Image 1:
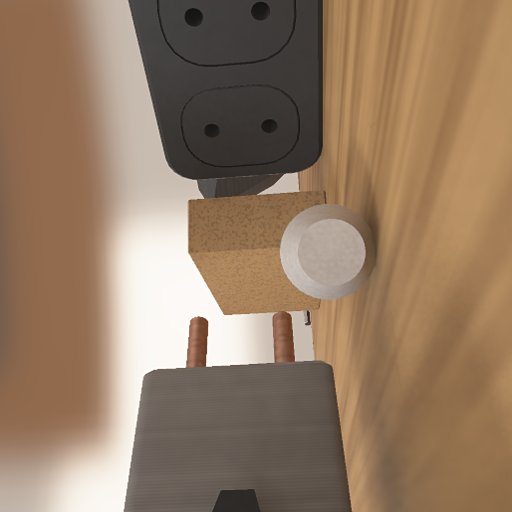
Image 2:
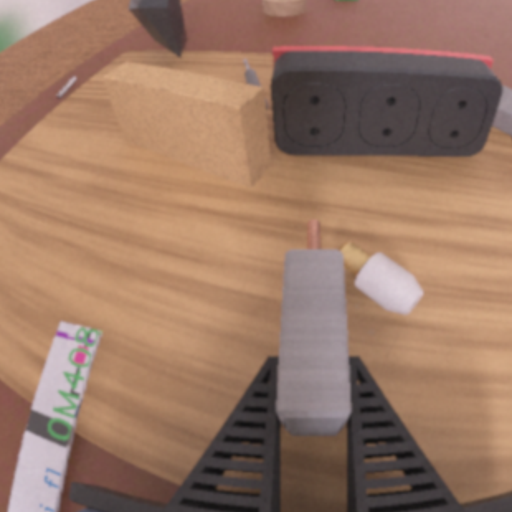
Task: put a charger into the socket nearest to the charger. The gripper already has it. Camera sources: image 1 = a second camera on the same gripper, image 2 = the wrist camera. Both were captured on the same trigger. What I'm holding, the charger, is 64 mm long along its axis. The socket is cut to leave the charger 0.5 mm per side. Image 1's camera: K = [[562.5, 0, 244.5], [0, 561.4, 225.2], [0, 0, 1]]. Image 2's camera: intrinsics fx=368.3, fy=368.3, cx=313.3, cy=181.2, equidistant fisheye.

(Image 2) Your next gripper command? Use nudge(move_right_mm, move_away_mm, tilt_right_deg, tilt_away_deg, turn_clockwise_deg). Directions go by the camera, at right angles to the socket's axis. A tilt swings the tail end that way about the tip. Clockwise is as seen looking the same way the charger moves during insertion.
nudge(0.2, -0.4, 0, 0, 0)
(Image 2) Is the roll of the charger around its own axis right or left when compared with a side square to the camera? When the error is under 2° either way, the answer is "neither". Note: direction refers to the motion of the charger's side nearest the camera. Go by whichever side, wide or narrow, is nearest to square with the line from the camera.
neither
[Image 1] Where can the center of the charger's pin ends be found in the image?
(240, 318)
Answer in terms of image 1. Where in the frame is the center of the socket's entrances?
(240, 128)
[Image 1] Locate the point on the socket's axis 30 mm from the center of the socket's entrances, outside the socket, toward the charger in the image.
(240, 186)
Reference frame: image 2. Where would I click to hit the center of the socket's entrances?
(314, 116)
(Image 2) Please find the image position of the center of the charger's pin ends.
(313, 240)
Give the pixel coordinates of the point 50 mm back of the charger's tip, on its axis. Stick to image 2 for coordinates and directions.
(313, 379)
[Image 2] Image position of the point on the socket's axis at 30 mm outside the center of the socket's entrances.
(314, 153)
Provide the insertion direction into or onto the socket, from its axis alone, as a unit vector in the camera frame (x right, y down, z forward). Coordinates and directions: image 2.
[0.00, -0.69, 0.73]
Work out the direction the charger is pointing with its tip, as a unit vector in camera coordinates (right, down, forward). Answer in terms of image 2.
[0.00, -0.69, 0.73]
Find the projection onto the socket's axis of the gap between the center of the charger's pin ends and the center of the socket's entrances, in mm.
78 mm
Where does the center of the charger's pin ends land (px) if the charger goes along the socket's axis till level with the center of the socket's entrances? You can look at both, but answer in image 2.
(313, 117)
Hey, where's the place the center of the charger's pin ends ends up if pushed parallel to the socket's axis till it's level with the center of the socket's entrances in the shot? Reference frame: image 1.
(241, 128)
